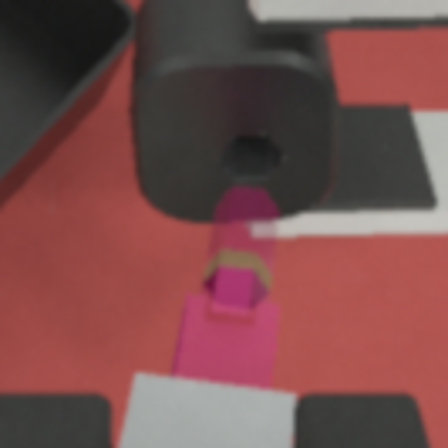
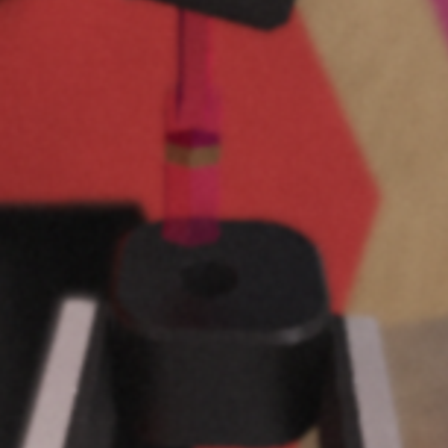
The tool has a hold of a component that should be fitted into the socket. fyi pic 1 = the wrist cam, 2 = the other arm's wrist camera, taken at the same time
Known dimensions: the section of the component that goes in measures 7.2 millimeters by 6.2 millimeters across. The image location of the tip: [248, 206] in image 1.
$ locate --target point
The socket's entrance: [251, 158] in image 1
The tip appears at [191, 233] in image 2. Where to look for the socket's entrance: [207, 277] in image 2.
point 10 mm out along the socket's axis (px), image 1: [255, 221]
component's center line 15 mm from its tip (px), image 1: [232, 312]
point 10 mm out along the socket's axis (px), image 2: [209, 206]
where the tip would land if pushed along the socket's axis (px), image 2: [190, 273]
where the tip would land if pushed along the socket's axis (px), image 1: [245, 171]
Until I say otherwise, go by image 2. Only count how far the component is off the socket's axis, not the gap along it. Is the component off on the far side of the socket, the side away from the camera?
Yes
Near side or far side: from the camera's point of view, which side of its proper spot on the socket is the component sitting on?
Far side
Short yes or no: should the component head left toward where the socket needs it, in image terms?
No
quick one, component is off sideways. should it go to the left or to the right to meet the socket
to the right
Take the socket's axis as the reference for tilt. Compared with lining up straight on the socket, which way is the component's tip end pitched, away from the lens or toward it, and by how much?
Toward the lens, 9°
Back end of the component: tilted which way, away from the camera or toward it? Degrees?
Away from the camera, 9°
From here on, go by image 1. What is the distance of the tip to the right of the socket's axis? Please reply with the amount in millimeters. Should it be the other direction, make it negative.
-0.8
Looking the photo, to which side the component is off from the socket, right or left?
Left
